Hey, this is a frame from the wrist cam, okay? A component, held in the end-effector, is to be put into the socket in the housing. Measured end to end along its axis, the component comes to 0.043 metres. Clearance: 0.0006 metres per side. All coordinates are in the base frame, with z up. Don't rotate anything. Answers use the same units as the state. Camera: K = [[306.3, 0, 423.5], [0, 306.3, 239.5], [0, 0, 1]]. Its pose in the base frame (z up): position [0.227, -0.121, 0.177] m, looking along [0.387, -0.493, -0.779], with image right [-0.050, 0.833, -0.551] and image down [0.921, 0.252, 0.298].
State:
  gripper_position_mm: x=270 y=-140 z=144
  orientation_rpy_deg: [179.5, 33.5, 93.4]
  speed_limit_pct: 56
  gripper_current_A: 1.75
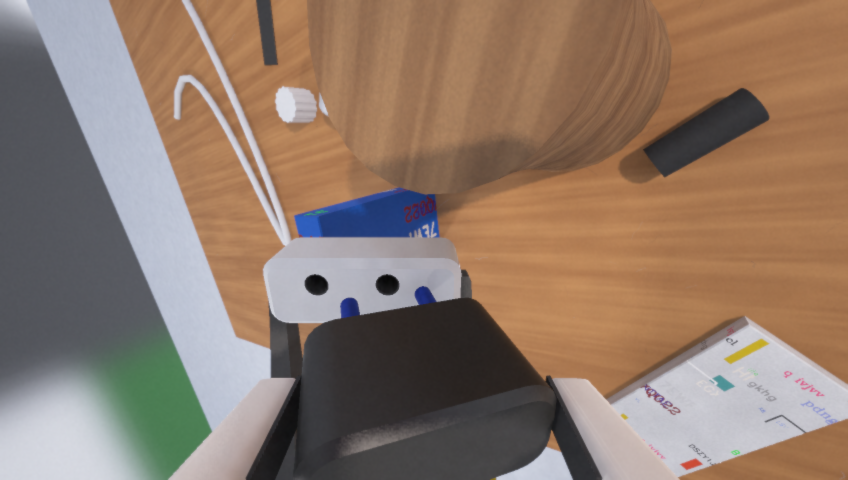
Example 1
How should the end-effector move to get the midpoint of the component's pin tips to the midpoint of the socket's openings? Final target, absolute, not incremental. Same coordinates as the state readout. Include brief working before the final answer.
Now at x=270 y=-140 z=144
Move by x=-1 y=-10 z=2
x: 270 - 1 = 269
y: -140 - 10 = -150
z: 144 + 2 = 146
Answer: x=269 y=-150 z=146

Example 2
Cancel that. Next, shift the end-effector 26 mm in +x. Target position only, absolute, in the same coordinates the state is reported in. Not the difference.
x=296 y=-140 z=144
